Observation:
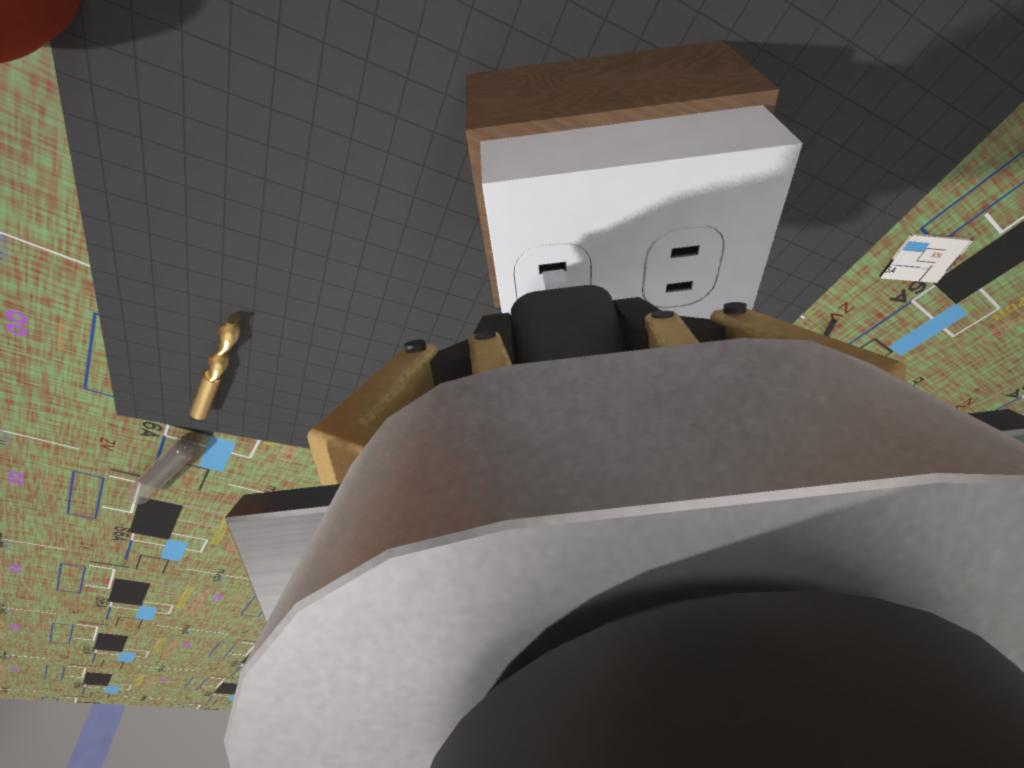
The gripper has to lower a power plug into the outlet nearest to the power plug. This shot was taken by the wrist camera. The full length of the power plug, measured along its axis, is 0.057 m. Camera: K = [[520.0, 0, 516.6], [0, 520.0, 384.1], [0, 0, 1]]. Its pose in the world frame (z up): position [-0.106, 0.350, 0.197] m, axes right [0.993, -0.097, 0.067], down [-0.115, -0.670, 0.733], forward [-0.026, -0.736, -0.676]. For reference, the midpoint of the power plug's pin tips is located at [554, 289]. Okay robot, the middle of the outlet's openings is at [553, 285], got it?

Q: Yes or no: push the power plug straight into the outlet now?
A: Yes. It's lined up and straight, so slide it straight in.
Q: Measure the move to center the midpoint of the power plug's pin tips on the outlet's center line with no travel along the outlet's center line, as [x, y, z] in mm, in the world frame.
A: [0.0, 0.4, 0.0]
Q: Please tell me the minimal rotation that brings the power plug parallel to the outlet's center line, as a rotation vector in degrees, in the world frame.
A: [0, 0, 0]
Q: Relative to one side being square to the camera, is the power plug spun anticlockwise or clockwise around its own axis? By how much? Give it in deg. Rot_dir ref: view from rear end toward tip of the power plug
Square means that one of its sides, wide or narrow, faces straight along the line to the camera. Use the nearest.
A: clockwise, 6 degrees
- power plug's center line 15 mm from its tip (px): [560, 321]
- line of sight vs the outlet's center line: 37 degrees
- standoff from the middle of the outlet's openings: 1 mm
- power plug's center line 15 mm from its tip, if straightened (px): [560, 321]
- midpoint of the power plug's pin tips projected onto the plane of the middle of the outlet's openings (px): [553, 286]
